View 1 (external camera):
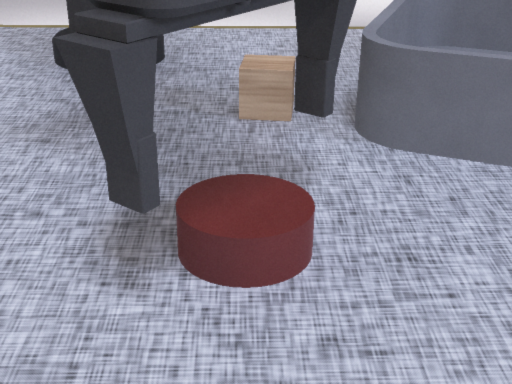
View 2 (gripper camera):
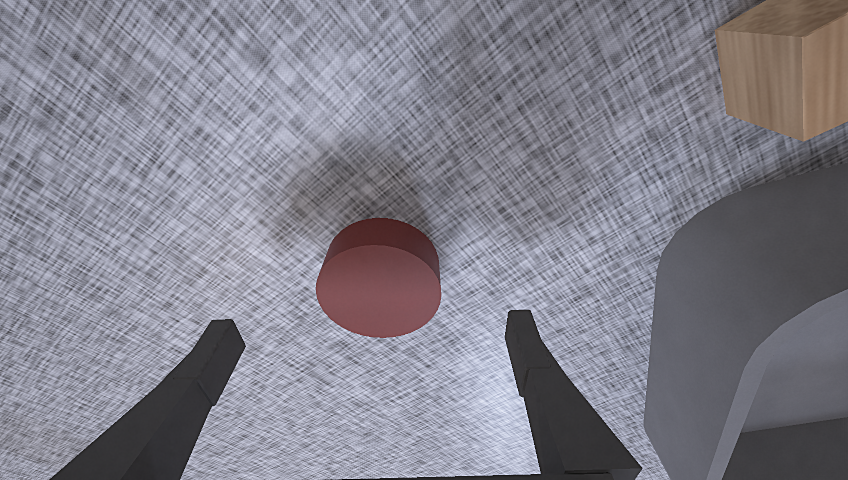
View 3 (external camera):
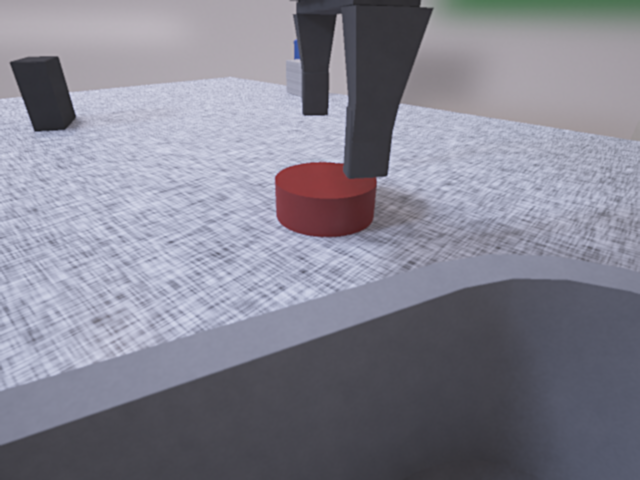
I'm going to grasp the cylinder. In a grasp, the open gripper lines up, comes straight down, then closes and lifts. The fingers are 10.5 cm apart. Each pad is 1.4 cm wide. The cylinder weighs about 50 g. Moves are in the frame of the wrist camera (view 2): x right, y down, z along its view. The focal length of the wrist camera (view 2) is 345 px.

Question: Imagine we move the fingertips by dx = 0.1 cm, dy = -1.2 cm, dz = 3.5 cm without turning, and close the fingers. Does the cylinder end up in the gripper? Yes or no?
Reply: Yes
